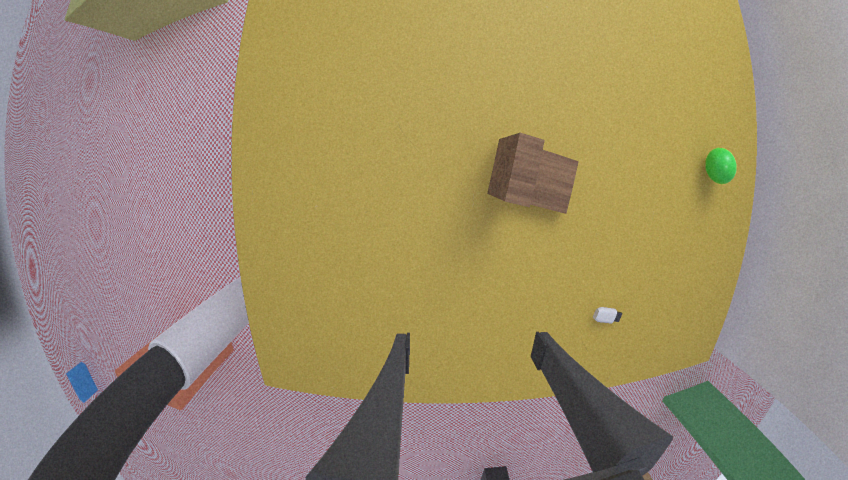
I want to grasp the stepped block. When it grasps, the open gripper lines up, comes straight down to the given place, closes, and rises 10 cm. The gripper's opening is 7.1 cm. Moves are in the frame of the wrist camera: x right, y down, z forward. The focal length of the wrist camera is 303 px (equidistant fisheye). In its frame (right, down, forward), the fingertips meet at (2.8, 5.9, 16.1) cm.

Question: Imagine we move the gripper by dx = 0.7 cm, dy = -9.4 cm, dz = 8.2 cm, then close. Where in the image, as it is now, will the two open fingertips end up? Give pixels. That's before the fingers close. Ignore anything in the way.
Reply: (423, 195) and (509, 199)

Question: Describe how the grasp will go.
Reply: A finger hits the stepped block on the way in.
